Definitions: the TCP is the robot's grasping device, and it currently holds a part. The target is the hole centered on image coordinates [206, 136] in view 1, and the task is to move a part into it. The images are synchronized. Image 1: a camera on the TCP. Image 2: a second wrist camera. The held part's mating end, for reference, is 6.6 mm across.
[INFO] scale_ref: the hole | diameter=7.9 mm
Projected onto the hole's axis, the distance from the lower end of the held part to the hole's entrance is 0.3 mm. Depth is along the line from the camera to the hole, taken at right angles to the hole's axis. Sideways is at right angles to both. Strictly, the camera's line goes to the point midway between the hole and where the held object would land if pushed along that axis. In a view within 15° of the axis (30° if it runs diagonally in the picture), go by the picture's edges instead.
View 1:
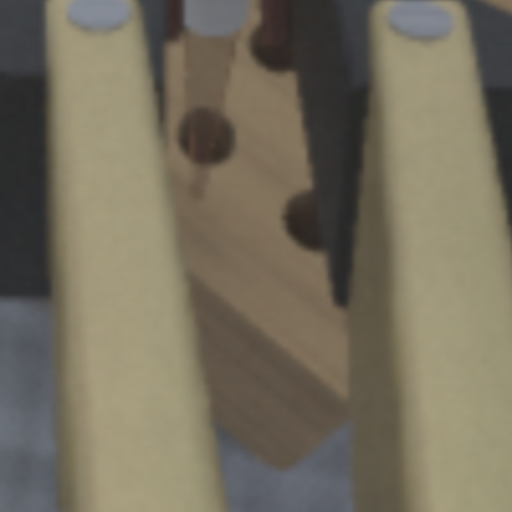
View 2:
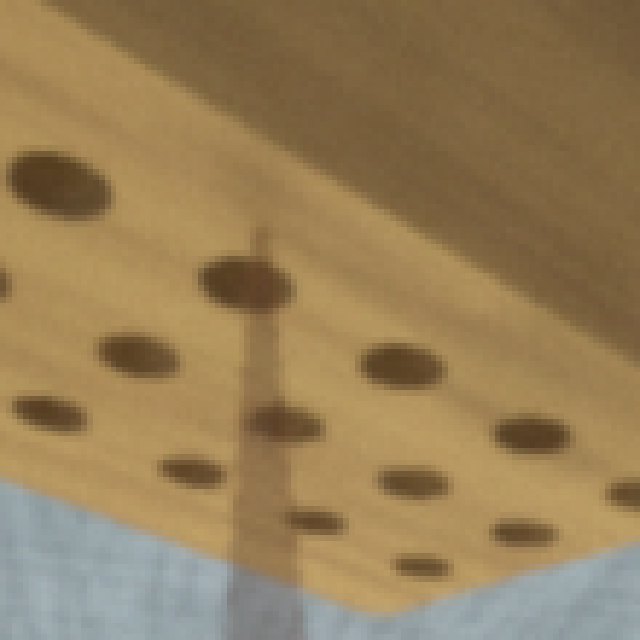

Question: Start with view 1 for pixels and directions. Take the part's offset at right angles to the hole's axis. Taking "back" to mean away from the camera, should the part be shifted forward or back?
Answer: back

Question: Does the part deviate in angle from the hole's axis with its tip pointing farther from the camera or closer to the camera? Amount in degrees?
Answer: 8 degrees closer
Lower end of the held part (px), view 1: [198, 196]
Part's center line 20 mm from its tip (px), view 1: [205, 103]
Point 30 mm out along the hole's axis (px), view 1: [253, 38]
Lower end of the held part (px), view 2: [261, 230]
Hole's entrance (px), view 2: [246, 285]
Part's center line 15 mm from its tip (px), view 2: [262, 426]
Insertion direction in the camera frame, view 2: [0.10, -0.93, 0.35]
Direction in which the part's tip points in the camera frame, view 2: [-0.02, -0.99, 0.14]
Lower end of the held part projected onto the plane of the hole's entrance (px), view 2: [261, 227]
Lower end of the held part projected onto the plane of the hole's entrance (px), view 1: [197, 197]
